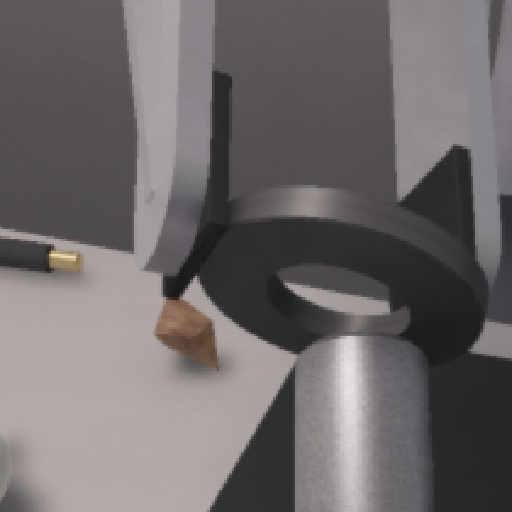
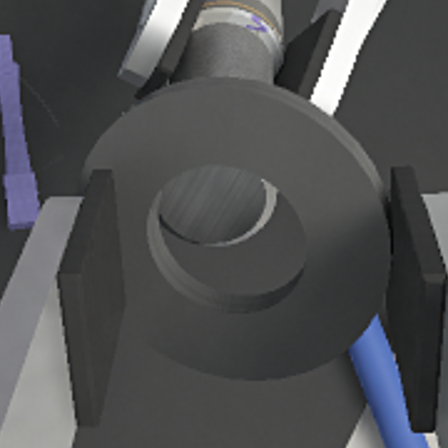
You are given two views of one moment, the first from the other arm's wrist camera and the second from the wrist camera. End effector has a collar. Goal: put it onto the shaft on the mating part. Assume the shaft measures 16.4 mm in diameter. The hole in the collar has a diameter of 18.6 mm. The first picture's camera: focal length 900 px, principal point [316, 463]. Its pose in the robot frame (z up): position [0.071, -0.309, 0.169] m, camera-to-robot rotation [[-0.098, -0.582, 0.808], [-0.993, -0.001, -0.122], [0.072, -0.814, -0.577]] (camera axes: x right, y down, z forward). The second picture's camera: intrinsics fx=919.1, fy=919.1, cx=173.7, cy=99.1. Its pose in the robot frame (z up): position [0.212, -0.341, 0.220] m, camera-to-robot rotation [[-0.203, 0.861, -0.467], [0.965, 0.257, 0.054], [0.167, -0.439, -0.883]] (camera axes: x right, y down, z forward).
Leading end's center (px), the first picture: [337, 305]
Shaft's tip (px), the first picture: [360, 354]
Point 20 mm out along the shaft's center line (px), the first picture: [357, 214]
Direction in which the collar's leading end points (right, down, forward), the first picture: [-0.22, 0.93, -0.30]
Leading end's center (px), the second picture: [233, 225]
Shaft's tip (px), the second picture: [210, 196]
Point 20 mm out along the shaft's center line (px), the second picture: [200, 294]
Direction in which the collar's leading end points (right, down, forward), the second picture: [0.30, -0.33, 0.89]
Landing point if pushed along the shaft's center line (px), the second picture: [235, 198]
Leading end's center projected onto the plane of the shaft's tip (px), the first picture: [337, 351]
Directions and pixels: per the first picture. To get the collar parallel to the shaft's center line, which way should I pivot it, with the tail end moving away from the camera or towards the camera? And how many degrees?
1 deg towards
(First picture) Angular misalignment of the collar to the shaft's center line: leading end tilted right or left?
Left
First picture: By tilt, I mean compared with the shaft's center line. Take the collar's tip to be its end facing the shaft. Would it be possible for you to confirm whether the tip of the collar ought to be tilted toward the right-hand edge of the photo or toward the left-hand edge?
It ought to be tilted toward the right-hand edge.
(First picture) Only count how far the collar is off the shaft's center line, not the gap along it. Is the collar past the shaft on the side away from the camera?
No
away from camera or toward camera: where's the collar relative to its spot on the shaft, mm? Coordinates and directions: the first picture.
toward camera, 1 mm
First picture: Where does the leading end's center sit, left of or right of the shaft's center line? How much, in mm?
3 mm left
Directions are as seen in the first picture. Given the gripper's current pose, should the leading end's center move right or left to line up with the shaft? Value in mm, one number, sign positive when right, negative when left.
3
